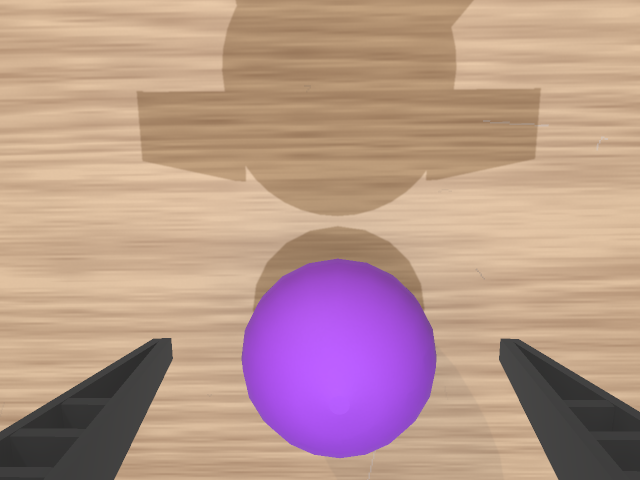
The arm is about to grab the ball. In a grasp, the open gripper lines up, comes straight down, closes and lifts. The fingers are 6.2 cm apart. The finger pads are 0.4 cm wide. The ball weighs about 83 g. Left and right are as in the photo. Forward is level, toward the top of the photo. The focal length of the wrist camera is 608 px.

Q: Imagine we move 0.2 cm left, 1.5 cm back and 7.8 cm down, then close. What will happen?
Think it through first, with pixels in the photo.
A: Open fingertips: (232, 288) and (426, 288)
Their height above the table: 3.5 cm
Way in: clear.
The fingers overlap it by 2.0 cm from their tips.
They meet a corner or a slope.
That's too steep for friction to hold.
Answer: It slips out as the fingers close.

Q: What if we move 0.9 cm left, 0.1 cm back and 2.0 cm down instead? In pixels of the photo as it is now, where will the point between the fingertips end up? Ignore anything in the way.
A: (293, 311)

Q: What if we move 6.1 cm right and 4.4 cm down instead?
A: (570, 277)
